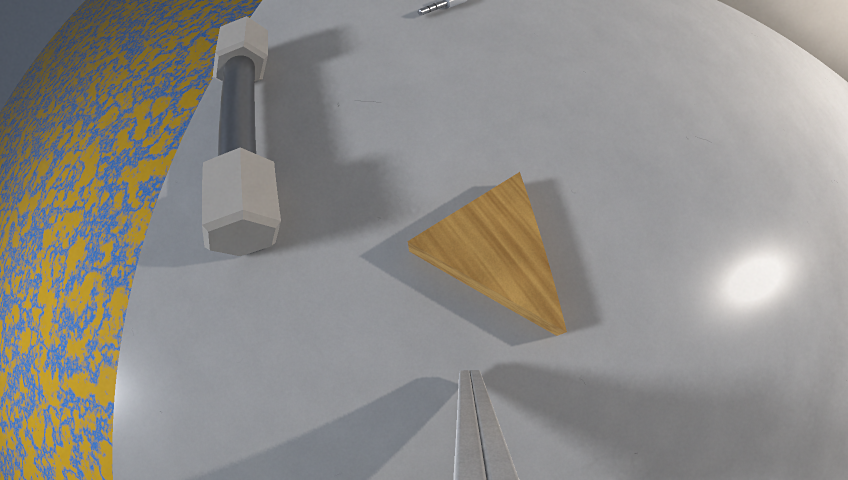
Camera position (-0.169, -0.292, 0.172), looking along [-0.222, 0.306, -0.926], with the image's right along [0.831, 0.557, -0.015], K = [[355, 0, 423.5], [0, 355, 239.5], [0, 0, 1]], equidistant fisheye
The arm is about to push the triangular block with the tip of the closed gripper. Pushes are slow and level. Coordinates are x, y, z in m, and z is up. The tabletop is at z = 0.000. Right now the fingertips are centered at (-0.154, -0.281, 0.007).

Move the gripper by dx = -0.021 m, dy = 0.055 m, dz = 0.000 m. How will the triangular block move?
It slides along with almost no turn.
